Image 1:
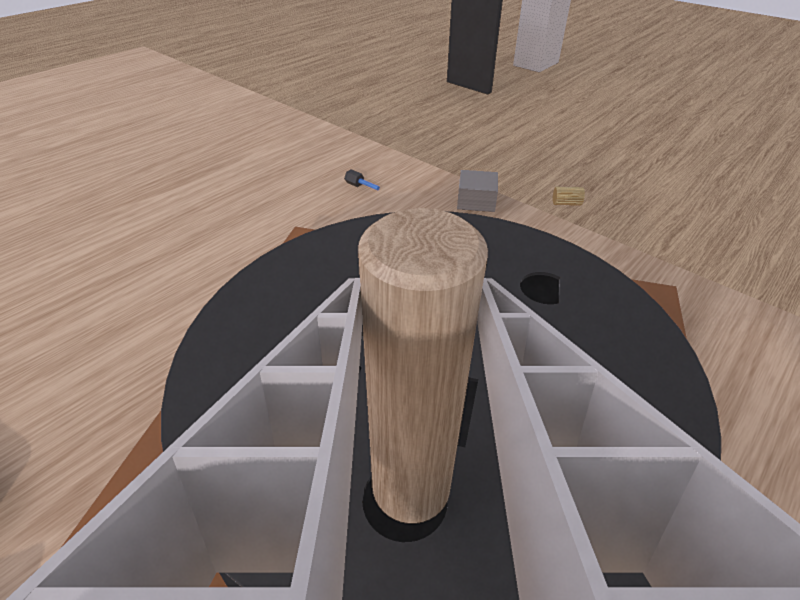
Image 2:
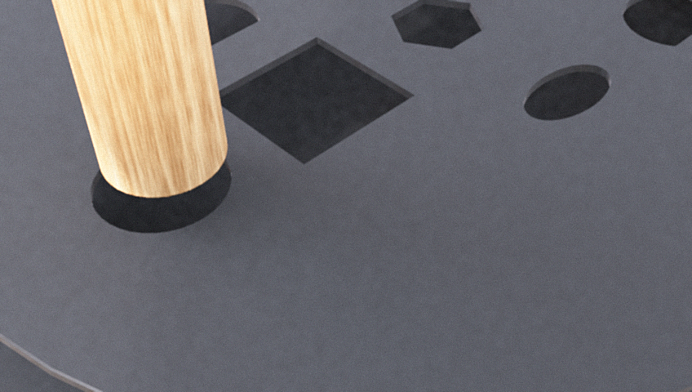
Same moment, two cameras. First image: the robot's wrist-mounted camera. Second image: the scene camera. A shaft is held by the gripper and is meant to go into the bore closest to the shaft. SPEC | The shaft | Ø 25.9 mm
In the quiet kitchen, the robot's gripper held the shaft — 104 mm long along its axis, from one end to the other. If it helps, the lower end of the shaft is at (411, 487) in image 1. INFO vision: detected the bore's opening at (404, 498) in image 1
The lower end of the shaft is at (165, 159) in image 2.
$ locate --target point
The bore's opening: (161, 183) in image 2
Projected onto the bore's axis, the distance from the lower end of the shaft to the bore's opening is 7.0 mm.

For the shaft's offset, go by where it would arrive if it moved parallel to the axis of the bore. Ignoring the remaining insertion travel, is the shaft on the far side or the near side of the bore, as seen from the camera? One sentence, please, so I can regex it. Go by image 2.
It is on the near side.
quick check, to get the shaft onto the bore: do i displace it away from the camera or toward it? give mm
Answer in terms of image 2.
away from the camera, 1.1 mm
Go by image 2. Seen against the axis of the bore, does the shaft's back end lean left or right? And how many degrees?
Left, 1 deg
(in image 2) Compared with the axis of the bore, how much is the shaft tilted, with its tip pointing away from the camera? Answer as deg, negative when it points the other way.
+1
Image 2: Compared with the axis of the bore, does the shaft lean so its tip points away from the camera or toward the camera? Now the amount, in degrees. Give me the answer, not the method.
Away, 1 deg
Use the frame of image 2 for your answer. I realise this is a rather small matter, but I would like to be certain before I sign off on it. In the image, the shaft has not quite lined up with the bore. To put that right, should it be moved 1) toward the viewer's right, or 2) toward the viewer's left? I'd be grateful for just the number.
2
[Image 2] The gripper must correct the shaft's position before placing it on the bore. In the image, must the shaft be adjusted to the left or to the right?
To the left
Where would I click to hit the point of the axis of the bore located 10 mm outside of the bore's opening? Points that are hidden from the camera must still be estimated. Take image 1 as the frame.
(405, 484)
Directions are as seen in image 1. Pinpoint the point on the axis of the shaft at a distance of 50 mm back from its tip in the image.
(415, 399)
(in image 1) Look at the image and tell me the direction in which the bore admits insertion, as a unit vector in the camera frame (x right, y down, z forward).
[0.00, 0.74, 0.67]
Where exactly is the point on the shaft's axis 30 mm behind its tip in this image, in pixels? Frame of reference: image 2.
(138, 39)
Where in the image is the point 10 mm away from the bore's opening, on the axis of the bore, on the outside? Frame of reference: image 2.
(153, 147)
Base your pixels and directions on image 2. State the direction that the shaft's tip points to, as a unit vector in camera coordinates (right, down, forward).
[0.04, 0.71, 0.70]
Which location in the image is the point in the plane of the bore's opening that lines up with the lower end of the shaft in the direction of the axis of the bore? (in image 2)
(170, 185)
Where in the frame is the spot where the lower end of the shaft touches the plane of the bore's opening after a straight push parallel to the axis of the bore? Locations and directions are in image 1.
(410, 497)
